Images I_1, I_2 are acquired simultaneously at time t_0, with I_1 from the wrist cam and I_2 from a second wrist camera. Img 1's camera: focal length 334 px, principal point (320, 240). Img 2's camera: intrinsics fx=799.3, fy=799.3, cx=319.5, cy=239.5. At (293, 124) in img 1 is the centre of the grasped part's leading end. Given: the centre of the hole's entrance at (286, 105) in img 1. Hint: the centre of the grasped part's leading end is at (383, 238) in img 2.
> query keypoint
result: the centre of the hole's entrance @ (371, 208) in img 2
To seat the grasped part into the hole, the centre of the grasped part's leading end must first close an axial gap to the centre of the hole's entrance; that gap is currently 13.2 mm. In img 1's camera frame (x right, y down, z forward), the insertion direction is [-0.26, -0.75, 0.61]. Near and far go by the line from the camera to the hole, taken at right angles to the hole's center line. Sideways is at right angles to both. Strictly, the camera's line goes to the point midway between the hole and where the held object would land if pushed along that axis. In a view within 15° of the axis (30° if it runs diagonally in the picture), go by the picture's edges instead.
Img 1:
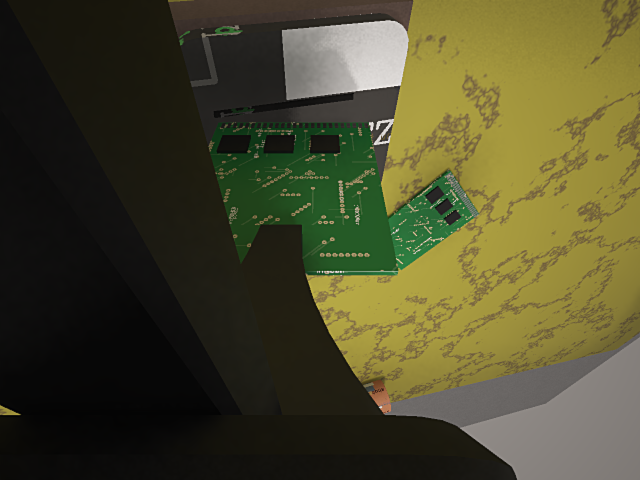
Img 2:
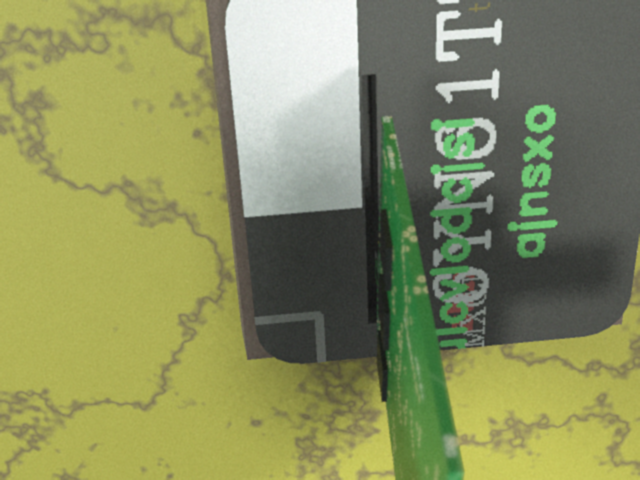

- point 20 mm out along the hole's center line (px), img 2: (389, 255)
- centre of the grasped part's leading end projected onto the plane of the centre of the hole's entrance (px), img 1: (285, 105)
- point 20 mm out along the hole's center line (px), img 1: (298, 135)
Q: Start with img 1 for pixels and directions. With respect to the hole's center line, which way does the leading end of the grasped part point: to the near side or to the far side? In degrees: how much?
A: 8.0° to the far side
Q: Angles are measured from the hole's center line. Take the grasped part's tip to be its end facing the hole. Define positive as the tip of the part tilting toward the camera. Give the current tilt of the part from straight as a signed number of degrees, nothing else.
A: -8.0
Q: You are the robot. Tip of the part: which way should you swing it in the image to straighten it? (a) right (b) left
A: b
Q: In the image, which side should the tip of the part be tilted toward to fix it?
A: Left
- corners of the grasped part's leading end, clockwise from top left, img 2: (381, 119), (391, 118), (384, 332), (376, 332)
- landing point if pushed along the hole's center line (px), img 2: (371, 208)
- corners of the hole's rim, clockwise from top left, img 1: (212, 111), (353, 92), (353, 99), (214, 118)
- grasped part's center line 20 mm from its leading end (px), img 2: (396, 321)
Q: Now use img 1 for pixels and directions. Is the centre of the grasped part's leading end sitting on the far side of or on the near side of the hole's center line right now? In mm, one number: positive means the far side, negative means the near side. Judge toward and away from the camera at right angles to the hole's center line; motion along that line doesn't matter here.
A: 0.0
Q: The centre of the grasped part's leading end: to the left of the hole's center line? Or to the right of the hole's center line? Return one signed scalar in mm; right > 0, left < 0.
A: -0.1
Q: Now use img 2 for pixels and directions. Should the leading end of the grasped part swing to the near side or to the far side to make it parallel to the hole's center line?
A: far side
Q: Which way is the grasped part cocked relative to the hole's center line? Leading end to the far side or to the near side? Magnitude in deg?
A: 13.7° to the near side
